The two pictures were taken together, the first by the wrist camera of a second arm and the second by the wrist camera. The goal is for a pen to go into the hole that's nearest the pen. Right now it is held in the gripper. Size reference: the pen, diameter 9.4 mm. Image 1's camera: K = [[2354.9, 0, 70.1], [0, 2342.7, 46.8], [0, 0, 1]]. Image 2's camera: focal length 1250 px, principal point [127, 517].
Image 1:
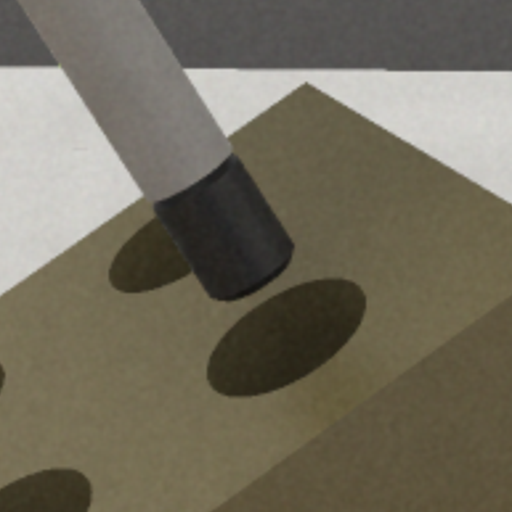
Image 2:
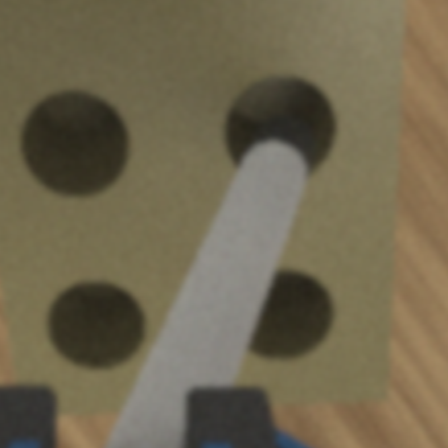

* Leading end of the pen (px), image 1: [257, 278]
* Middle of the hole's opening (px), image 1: [285, 336]
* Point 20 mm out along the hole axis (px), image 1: [182, 172]
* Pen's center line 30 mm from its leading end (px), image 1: [86, 12]
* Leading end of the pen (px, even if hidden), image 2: [286, 144]
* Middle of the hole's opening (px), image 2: [280, 131]
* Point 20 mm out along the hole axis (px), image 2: [286, 182]
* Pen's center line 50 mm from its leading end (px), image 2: [222, 296]
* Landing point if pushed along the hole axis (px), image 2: [283, 128]
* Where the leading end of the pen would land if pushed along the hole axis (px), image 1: [292, 335]
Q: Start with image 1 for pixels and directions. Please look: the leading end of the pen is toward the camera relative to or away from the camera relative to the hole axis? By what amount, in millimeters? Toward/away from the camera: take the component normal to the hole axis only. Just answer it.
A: Toward, 0.5 mm
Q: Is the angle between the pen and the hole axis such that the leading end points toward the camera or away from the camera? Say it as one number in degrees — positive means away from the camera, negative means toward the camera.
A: -11
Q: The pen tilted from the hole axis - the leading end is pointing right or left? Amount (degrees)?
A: Right, 1 degree
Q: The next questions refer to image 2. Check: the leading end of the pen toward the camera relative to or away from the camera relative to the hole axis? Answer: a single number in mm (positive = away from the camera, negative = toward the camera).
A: -0.5
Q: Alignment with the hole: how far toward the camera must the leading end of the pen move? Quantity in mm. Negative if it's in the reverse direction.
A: -0.5
